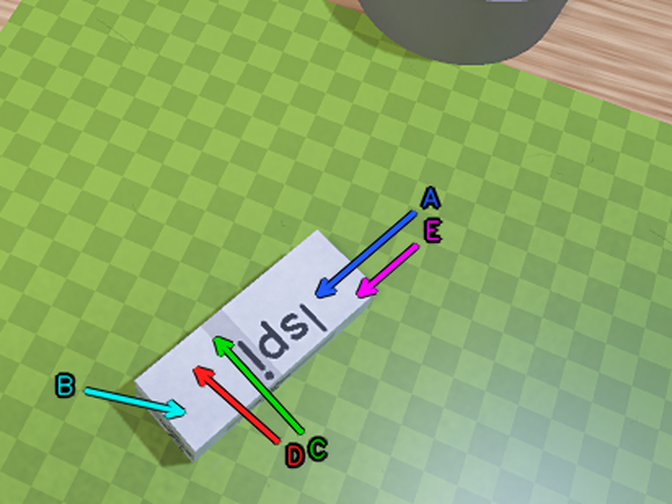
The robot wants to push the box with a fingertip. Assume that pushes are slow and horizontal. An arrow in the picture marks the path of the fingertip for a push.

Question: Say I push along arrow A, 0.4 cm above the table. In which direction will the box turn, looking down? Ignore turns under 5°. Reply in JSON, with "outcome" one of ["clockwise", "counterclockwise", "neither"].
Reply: {"outcome": "neither"}
